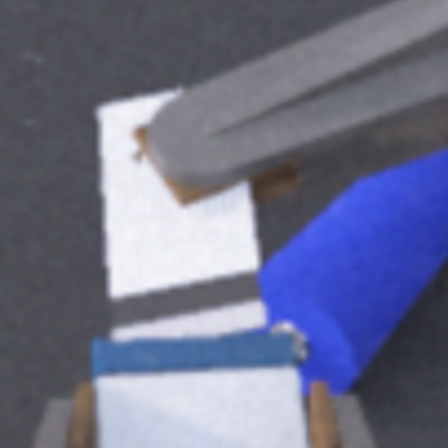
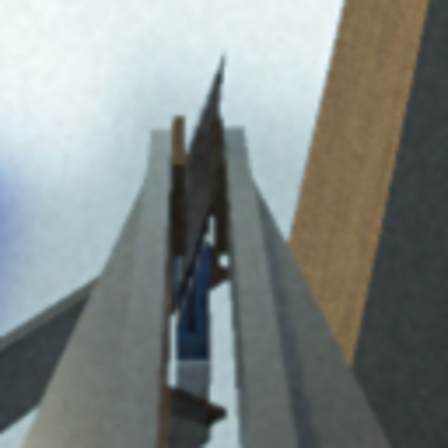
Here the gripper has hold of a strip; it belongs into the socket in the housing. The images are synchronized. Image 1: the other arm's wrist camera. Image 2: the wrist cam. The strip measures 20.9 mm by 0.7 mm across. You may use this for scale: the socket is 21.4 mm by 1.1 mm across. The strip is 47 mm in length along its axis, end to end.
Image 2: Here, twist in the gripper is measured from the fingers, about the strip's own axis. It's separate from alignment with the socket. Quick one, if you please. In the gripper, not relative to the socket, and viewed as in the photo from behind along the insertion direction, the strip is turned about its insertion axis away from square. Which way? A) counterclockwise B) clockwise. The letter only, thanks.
B
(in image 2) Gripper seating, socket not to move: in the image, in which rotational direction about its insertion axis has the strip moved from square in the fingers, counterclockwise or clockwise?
Clockwise
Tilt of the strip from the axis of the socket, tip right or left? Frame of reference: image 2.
Left
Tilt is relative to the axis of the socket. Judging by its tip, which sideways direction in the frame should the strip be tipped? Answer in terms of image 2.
Right
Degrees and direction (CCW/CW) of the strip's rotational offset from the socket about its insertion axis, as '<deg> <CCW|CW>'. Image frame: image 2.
16 CW
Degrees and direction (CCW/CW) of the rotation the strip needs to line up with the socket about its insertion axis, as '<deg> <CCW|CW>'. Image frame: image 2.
16 CCW
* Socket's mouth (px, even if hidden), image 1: (192, 348)
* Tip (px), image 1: (190, 341)
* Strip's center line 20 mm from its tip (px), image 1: (179, 228)
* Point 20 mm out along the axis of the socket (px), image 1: (179, 230)
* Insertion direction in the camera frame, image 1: [0.13, 0.84, -0.53]
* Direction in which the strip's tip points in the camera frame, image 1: [0.12, 0.81, -0.57]
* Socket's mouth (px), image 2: (192, 282)
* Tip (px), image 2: (192, 277)
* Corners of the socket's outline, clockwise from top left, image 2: (188, 236), (194, 236), (196, 331), (189, 331)
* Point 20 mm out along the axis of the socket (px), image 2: (192, 209)
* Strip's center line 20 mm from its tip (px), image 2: (198, 205)
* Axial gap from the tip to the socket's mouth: 1.2 mm
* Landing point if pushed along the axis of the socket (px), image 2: (192, 281)
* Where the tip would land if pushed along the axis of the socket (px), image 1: (191, 348)
